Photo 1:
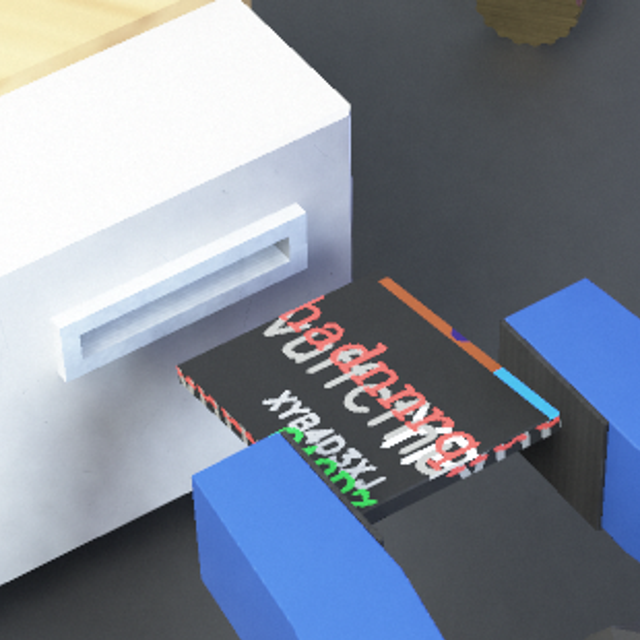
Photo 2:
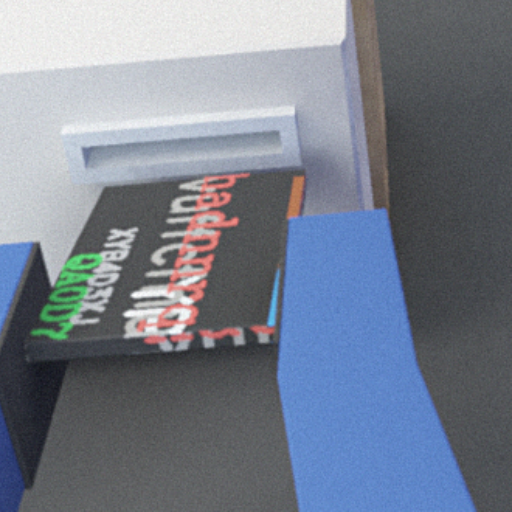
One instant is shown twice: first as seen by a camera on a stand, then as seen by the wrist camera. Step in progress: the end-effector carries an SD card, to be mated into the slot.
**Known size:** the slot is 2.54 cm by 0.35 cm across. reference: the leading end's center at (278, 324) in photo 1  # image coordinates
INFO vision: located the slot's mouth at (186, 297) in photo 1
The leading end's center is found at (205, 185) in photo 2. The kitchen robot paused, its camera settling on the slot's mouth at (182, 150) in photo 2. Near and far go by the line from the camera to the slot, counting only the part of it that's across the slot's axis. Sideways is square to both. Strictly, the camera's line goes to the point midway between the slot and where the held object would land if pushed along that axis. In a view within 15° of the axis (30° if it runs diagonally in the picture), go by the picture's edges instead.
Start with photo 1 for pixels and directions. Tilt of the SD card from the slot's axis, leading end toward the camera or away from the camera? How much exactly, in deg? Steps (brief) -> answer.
If it were straight, the SD card would be seen about 52° from end-on
It's seen about 42° from end-on
Its tail end leans 52 - 42 = 10° toward the camera, so its leading end points away from the camera
So: away, 10°

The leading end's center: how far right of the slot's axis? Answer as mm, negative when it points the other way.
5.0

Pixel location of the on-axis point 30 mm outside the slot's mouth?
(346, 472)

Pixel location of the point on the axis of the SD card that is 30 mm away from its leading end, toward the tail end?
(442, 465)

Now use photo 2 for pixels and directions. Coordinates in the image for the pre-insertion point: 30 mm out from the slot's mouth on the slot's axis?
(144, 319)

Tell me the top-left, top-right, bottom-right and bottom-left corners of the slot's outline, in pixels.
(80, 147), (279, 129), (282, 152), (85, 169)

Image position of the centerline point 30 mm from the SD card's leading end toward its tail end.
(157, 330)

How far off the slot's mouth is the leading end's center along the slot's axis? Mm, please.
10.7 mm

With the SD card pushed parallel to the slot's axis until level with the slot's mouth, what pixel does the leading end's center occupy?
(215, 133)

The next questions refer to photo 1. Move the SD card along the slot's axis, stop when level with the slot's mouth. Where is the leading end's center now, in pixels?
(223, 264)

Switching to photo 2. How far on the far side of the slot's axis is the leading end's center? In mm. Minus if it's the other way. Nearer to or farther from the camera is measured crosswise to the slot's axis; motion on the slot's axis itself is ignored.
-3.4

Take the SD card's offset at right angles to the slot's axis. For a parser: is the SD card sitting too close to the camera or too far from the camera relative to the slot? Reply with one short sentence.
It is too close to the camera.

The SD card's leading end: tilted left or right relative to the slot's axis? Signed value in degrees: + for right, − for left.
4

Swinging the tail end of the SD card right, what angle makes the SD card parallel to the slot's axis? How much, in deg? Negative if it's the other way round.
4
